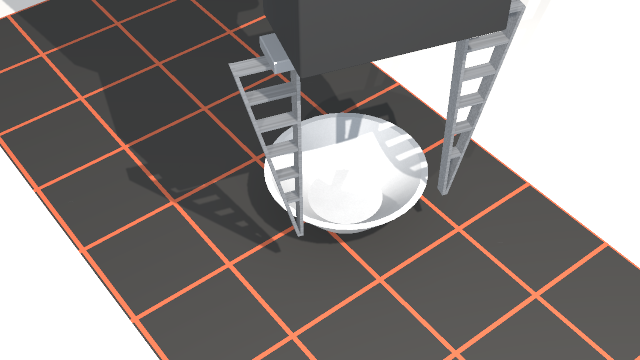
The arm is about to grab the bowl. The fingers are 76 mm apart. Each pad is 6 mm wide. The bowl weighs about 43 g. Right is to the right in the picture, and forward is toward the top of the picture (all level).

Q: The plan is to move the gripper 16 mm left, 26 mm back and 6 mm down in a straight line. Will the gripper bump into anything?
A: No
